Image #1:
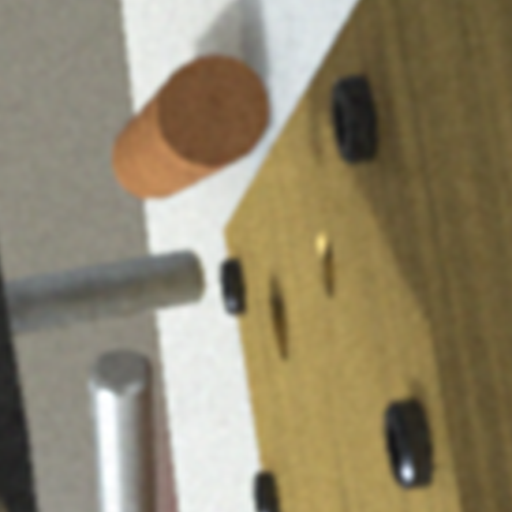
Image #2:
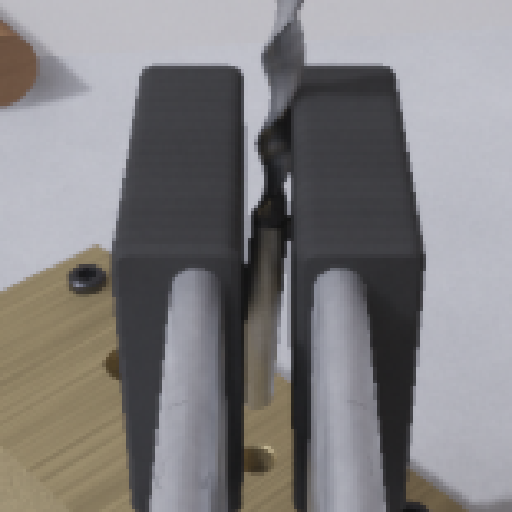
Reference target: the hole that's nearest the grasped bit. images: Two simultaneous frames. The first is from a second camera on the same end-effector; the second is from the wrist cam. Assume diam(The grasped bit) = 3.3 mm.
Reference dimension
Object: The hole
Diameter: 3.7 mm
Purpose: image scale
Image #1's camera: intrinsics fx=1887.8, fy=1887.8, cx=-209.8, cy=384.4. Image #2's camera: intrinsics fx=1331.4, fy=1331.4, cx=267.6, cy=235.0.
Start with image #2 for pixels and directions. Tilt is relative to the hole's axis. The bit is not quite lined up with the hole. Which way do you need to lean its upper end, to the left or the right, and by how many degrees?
To the left, 3°

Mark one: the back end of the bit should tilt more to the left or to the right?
left

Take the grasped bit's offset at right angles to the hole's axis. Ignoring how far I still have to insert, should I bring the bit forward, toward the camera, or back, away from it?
I should bring it forward.

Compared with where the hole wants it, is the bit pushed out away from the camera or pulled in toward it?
Pushed out

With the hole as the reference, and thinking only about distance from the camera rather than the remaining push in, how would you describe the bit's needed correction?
Closer to the camera

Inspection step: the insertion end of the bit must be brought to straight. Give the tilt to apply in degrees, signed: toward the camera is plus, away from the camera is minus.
9°

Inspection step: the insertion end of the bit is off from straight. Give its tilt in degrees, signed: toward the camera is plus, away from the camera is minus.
-9°

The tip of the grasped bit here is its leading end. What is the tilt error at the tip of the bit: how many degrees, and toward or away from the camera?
9° away from the camera
